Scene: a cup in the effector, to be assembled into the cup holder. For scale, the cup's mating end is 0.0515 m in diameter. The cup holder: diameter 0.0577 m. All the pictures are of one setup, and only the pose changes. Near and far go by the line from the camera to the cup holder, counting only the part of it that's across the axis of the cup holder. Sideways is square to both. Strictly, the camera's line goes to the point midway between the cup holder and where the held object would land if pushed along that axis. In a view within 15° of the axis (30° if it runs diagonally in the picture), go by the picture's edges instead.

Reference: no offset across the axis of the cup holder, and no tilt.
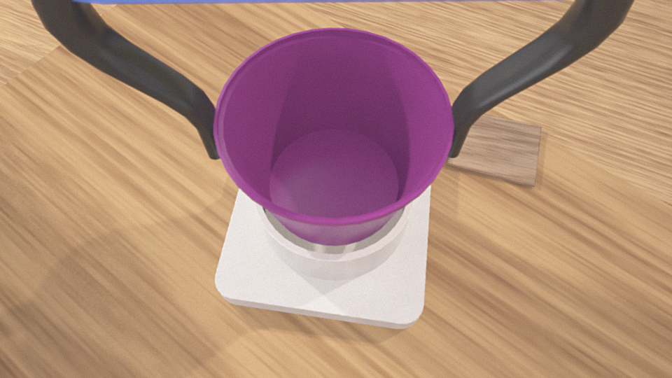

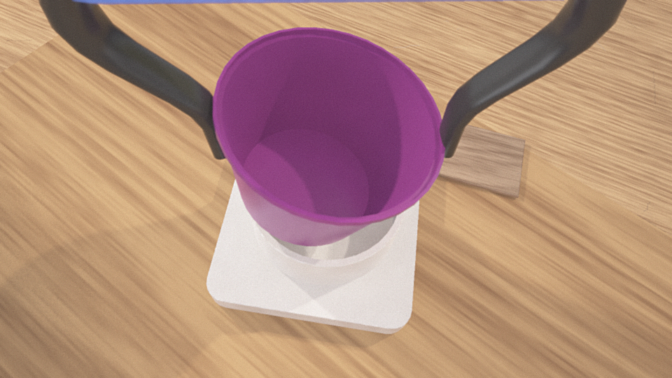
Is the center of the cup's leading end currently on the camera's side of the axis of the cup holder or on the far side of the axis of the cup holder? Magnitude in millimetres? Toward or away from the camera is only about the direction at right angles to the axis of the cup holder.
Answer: Camera's side, 0.3 mm
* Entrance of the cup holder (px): [327, 190]

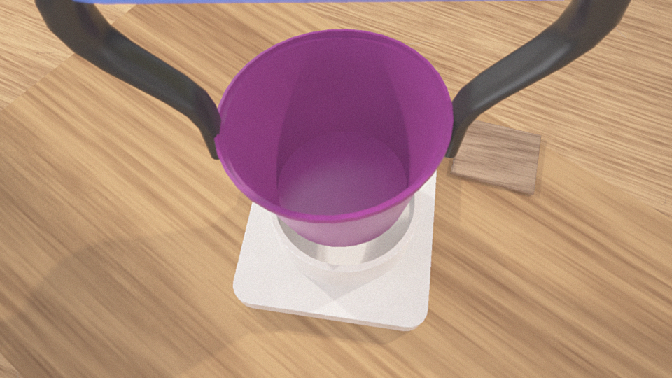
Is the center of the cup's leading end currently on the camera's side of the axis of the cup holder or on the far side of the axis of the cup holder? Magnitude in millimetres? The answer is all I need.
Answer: Camera's side, 0.8 mm
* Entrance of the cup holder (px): [344, 197]

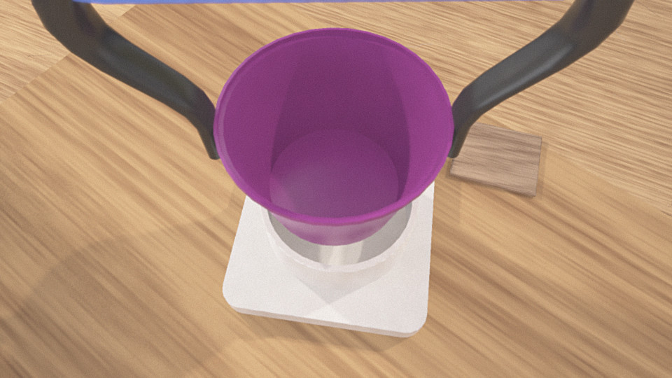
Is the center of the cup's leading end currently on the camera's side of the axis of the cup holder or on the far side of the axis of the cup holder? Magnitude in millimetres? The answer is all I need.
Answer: Far side, 2.2 mm
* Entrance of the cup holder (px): [339, 195]

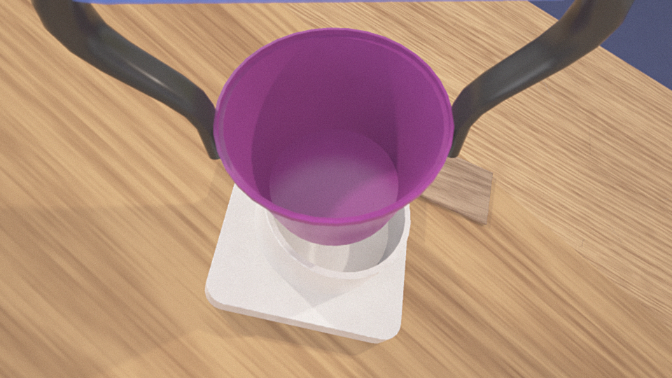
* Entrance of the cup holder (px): [340, 203]

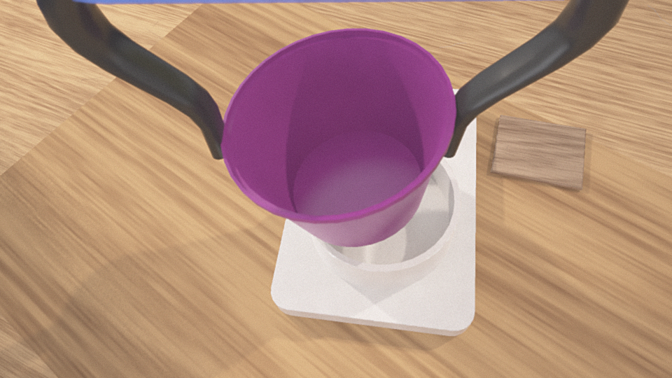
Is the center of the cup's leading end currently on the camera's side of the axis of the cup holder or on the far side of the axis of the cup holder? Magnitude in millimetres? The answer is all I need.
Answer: Far side, 0.3 mm
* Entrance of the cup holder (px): [380, 196]

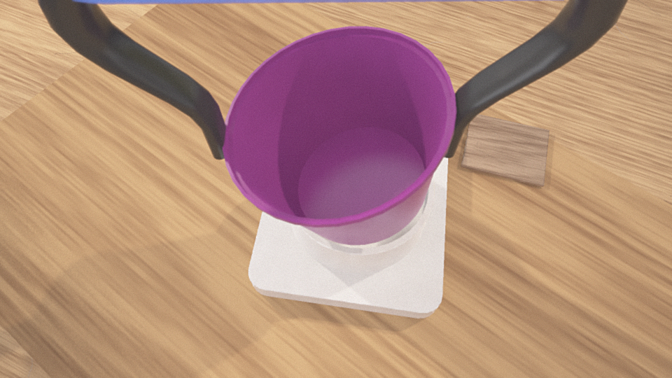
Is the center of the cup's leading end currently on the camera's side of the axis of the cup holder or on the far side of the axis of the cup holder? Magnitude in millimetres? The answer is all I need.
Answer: Camera's side, 7.2 mm
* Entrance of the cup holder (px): [359, 183]

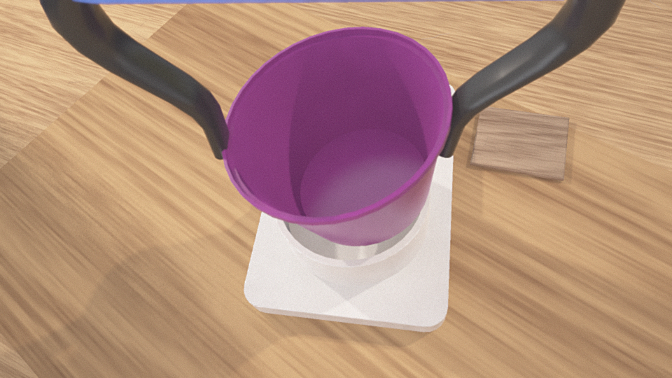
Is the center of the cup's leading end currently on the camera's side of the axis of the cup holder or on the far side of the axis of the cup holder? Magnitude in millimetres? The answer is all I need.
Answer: Camera's side, 0.9 mm
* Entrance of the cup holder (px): [349, 190]
